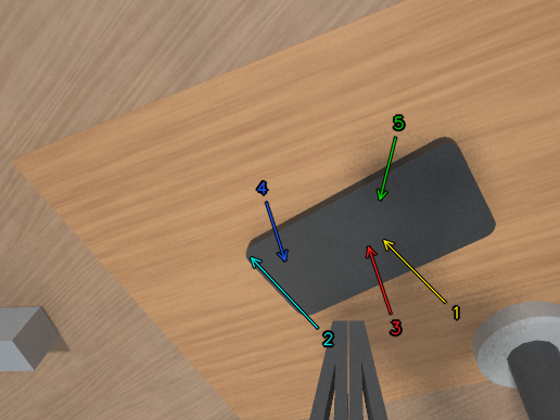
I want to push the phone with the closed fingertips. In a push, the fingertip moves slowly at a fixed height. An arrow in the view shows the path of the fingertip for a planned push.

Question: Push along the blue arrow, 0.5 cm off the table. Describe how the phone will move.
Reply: It slides, and turns counterclockwise by about 15° (seen from above).
